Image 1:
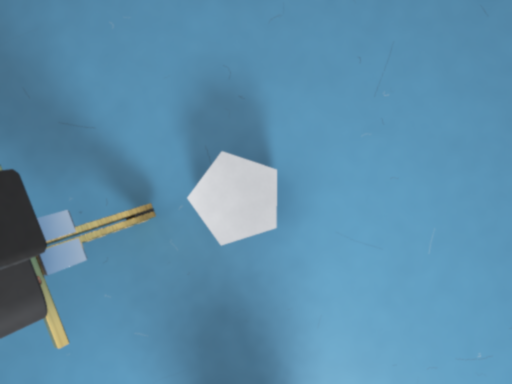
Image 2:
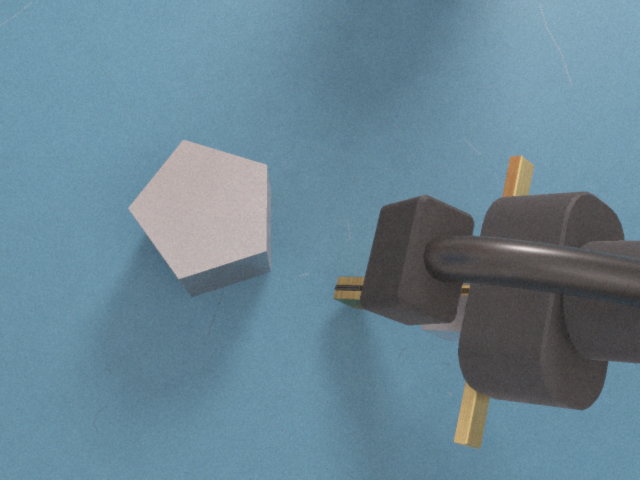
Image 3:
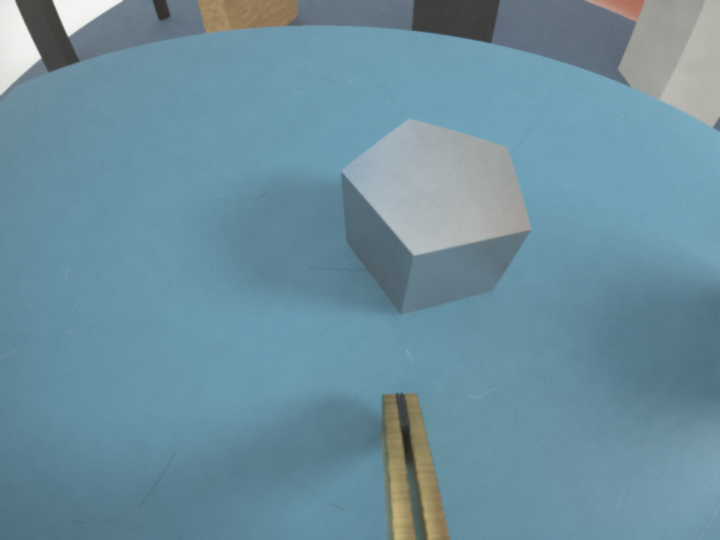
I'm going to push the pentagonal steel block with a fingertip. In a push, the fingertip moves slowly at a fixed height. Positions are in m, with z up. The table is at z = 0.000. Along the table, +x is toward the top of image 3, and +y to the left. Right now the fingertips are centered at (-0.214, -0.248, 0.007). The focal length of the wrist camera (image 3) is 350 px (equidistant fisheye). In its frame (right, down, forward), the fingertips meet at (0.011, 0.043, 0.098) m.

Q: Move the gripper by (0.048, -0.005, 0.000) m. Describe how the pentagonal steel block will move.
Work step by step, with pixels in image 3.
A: The push goes from (398, 413) to (407, 274).
In image 3, it goes mostly up.
The center of mass is at (433, 215). Projected to the push's height, it's at (428, 235).
The push's line passes left of the center of mass.
Pushing up, left of the center of mass, turns it clockwise.
Answer: It slides, and turns clockwise by about 10° (seen from above).
